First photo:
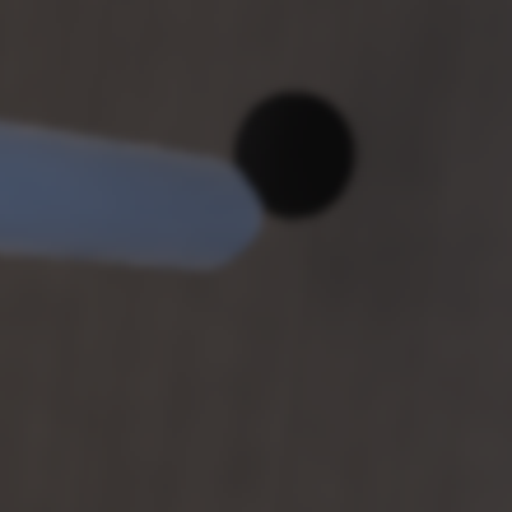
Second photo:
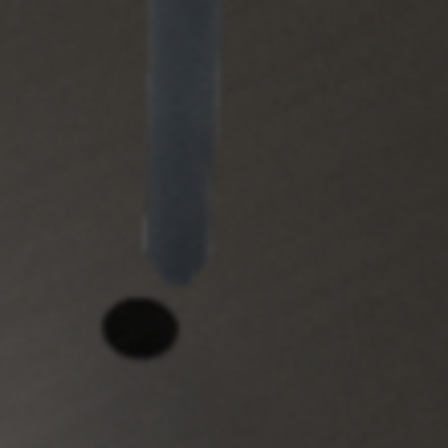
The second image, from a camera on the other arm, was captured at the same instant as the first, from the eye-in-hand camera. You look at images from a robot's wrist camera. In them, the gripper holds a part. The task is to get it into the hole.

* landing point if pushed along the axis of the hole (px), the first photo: (279, 215)
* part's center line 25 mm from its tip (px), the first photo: (30, 191)
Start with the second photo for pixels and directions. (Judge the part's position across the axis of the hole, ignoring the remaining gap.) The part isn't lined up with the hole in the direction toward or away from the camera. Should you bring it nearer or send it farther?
Nearer
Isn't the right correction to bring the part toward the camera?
Yes
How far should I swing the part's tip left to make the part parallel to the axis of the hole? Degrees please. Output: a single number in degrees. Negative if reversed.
2
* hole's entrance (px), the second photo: (140, 328)
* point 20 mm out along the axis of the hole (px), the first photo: (159, 151)
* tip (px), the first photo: (227, 216)
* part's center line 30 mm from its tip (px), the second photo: (183, 83)
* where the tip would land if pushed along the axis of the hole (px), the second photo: (173, 316)
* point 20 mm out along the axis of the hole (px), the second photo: (148, 206)
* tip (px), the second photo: (177, 267)
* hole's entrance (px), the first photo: (293, 155)
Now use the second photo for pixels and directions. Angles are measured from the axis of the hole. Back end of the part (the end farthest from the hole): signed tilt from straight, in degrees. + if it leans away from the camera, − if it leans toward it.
-3°
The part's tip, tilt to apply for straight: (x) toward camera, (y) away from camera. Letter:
x
